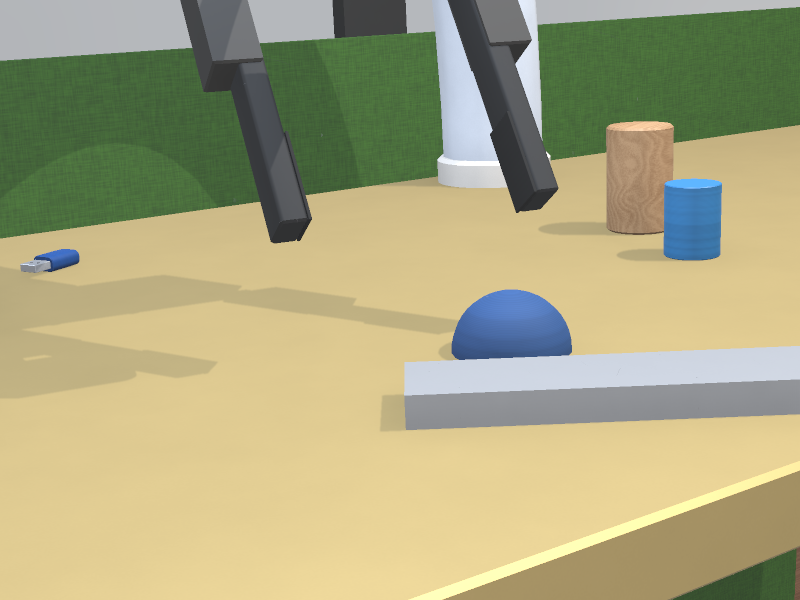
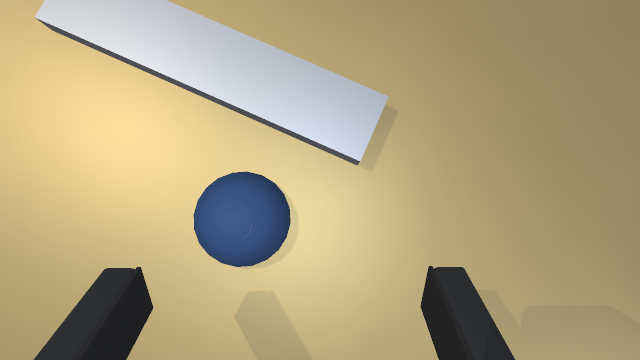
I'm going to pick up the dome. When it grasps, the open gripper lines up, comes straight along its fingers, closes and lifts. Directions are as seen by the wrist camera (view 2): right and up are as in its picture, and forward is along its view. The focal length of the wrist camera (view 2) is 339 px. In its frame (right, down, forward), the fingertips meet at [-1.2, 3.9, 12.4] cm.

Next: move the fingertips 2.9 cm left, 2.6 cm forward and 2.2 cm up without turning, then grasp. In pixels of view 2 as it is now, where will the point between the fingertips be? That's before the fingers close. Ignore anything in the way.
[227, 218]

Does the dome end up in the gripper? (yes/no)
no
